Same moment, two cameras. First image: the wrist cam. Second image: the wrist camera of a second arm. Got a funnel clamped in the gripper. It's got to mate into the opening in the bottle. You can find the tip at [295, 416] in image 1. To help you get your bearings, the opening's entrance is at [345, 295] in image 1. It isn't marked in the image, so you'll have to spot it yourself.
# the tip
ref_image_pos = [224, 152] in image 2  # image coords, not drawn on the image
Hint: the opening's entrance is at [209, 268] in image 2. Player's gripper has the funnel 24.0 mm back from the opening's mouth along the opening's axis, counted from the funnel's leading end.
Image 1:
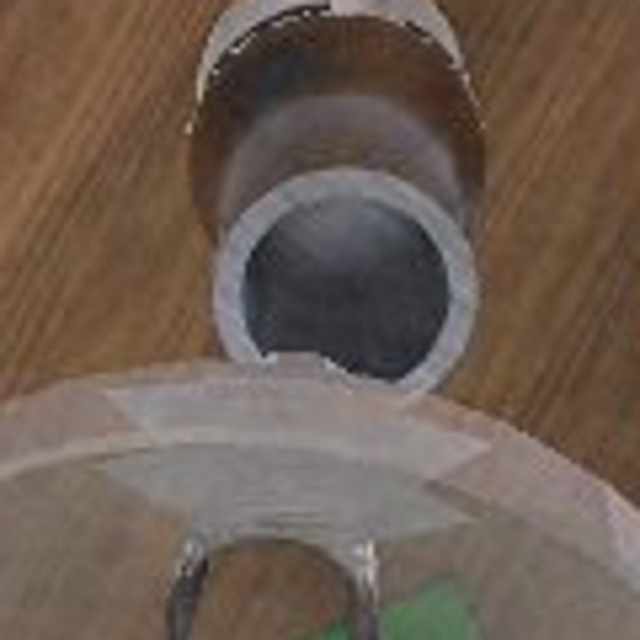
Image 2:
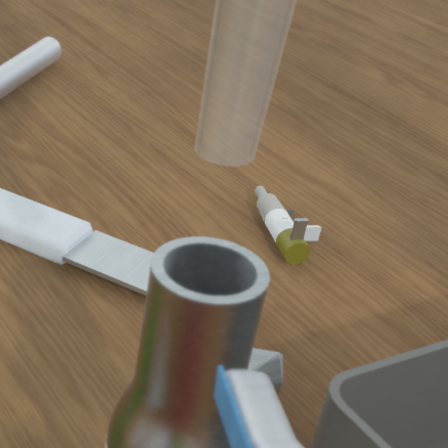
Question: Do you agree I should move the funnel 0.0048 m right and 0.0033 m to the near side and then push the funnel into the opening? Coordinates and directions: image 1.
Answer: No. Swing the funnel's back end 2° right, pivoting on its tip. Then make that move, and guide it straight in.
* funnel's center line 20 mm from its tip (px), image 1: [285, 502]
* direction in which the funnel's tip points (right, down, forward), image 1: [0.06, -0.28, 0.96]
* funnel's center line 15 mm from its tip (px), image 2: [239, 80]
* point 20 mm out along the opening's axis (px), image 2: [225, 184]
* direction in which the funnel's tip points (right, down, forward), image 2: [-0.05, 0.82, 0.57]
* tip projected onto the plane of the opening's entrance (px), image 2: [205, 253]
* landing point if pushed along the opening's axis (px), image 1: [295, 331]
